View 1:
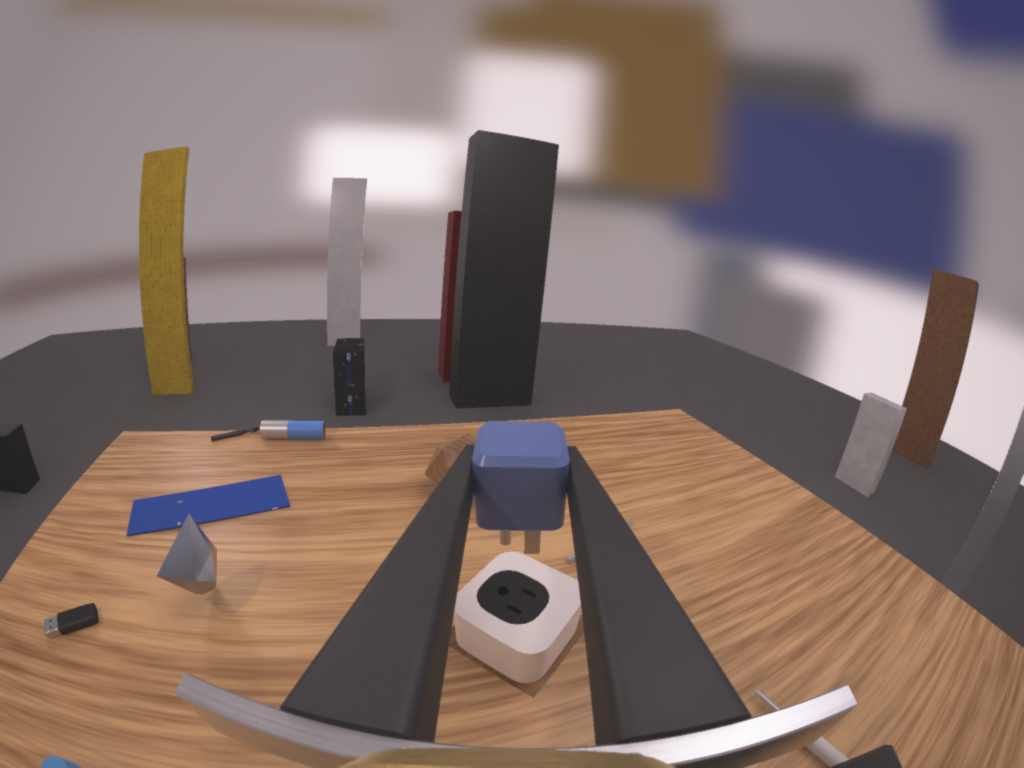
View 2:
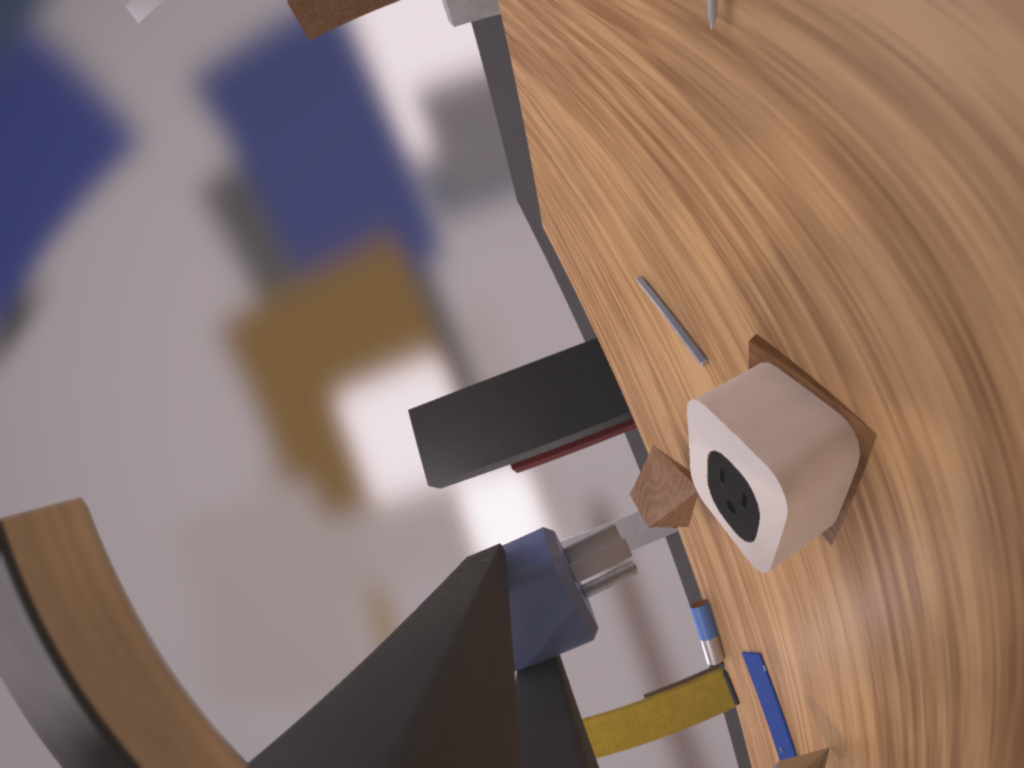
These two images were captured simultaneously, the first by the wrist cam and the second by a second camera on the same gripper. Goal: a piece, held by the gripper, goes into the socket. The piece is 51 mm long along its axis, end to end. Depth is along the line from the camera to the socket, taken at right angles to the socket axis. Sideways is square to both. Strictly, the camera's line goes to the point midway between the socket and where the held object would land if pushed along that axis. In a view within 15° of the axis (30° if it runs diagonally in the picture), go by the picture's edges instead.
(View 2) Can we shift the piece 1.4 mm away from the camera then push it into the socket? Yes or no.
No. Swing the piece's tail end 3° toward the camera, pivoting on its tip. Roll it 33° clockwise, as seen from its tail end. Then make that move, and slide it straight in.
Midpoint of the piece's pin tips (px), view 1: [519, 543]
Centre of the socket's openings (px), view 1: [513, 595]
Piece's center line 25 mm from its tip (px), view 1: [520, 496]
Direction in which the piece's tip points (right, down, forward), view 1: [0.00, 0.93, 0.37]
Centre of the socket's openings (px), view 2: [731, 497]
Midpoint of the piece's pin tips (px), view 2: [629, 552]
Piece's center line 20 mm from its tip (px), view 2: [571, 580]
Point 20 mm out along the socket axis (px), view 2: [680, 526]
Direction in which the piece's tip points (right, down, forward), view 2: [0.90, -0.44, 0.00]
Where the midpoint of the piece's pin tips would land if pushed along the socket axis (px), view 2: [732, 496]
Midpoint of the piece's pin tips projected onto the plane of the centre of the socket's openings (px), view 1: [515, 597]
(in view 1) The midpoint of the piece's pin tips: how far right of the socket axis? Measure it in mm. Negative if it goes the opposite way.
1.0
